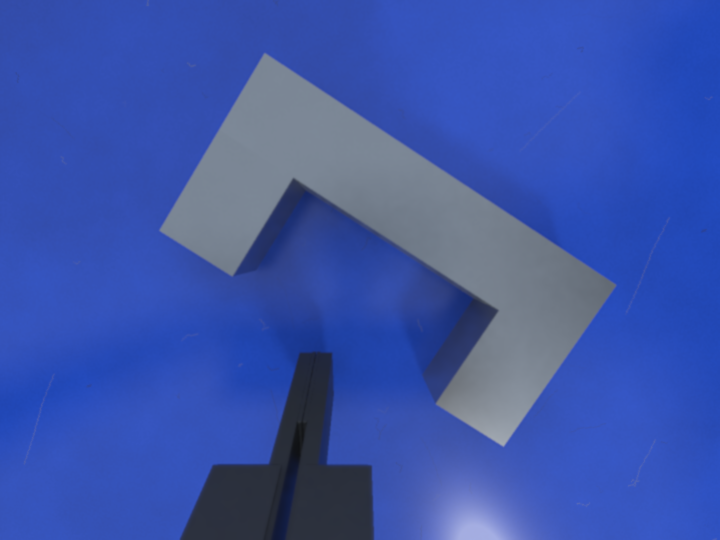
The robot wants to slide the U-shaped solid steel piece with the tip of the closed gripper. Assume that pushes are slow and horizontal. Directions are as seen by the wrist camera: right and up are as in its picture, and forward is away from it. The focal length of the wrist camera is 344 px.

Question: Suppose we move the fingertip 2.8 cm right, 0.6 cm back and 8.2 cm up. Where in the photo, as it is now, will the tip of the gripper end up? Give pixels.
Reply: [406, 110]

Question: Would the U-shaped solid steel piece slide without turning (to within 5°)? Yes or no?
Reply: No
